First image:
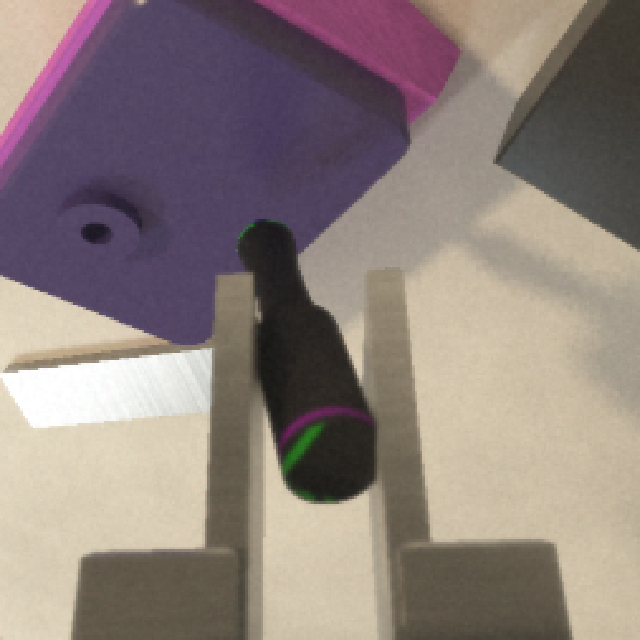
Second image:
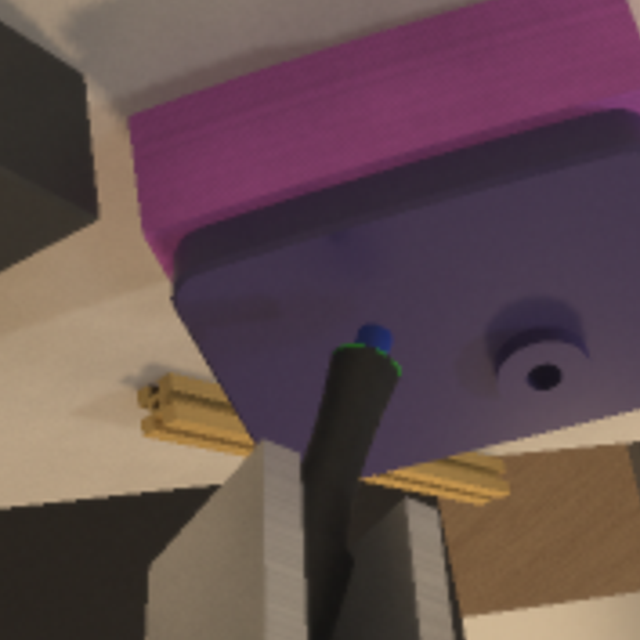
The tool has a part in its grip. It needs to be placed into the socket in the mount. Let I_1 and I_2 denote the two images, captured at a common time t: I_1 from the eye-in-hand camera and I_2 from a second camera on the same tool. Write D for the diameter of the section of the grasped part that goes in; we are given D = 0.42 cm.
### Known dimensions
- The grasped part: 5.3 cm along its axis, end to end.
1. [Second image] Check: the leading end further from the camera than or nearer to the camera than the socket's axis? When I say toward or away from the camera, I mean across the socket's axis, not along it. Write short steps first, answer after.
The second image: leading end at [375, 334], socket at [544, 377]
The first image: leading end at [261, 231], socket at [97, 233]
Let g be the gap along the axis, d the offset away from the second image's camera, and s the offset to the right in the second image
s ≈ -19.5 mm
In the second image it looks -9.3 mm out along the axis: 0.72 g + 0.69 d + 0.06 s = -9.3
In the first image it looks -3.9 mm out along the axis: 0.74 g - 0.33 d + 0.59 s = -3.9
Solving: g = 3.4 mm, d = -15.4 mm
So: Nearer

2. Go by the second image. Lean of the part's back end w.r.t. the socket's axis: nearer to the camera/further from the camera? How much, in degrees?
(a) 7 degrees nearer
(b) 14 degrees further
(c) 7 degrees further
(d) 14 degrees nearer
c

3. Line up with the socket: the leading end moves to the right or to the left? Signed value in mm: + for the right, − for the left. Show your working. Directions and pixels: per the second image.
Leading end at [375, 334], socket at [544, 377]
Gap along the axis ≈ 3.5 mm
Pushed straight in, it lands at [373, 314]
Its miss has a component of 157.6 px to the left
Scale that way ≈ 8.1 px/mm
Offset = 157.6 / 8.1 = 19.5 mm
So: 19.5

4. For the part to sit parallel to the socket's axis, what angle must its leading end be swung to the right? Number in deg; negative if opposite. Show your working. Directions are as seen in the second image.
Leading end at [375, 334]
20 mm back along its center line: [329, 476]
If it were straight, that would be at [388, 462]
The difference has a component of 63.9 px to the left
At about 9.28 px/mm, that's 63.9 / 9.28 = 6.9 mm
Its back end leans asin(6.9 / 20) = 20° that way, so its leading end points to the right
So: -20
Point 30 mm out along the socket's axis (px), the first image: [73, 401]
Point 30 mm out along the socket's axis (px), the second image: [586, 567]
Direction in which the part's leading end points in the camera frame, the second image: [0.29, -0.86, 0.43]
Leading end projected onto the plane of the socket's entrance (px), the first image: [261, 214]
